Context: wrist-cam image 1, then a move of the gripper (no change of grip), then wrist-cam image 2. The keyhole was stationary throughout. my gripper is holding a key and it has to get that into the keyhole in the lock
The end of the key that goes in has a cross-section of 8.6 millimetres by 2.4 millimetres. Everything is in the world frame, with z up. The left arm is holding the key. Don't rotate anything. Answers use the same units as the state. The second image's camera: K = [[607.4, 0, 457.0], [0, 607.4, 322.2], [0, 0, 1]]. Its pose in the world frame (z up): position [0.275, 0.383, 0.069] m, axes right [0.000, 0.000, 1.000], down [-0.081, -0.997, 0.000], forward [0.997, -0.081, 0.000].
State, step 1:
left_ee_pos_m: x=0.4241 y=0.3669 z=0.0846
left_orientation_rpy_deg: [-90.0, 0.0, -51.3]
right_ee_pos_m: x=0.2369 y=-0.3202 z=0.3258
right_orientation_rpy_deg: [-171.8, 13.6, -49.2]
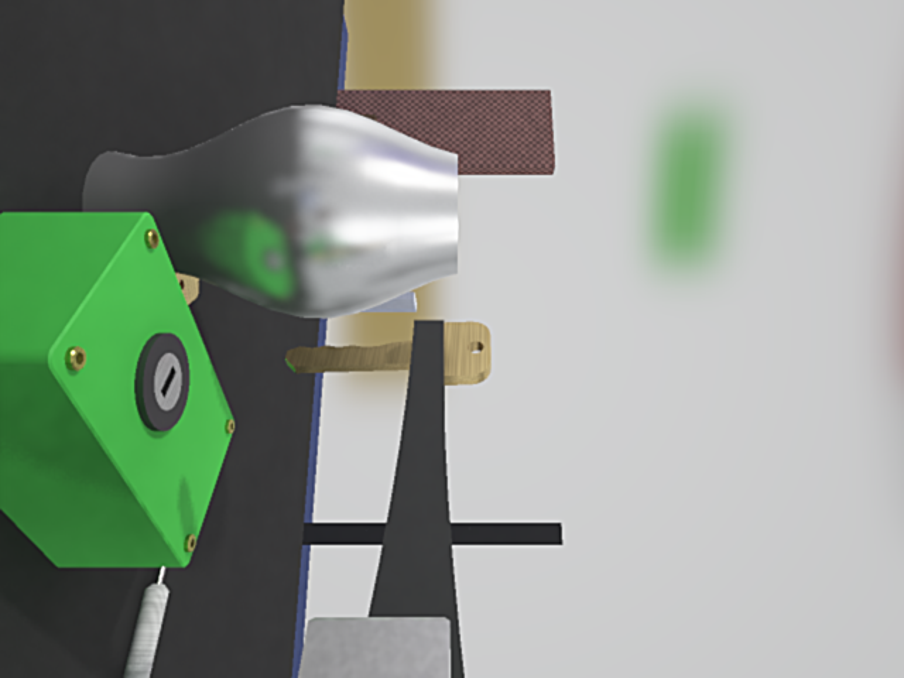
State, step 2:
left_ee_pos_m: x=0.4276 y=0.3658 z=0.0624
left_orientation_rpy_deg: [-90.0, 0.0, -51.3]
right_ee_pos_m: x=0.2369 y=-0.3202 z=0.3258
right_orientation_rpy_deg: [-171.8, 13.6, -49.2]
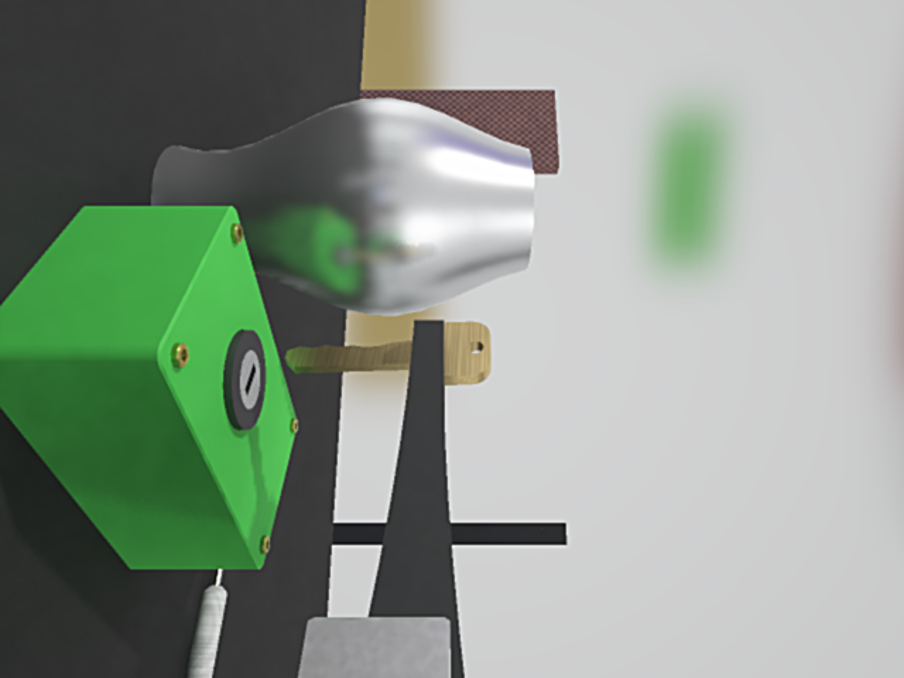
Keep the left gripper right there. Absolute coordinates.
x=0.4276 y=0.3658 z=0.0624

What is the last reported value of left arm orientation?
[-90.0, 0.0, -51.3]
